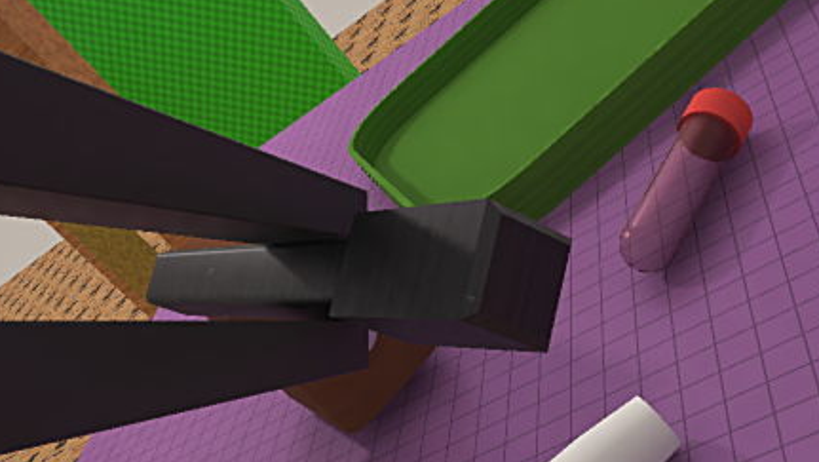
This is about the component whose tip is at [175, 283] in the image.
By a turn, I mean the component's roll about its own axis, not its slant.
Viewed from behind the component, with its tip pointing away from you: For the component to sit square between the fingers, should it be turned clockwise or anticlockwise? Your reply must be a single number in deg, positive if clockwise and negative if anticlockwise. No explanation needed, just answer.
-16
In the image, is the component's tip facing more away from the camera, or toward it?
away
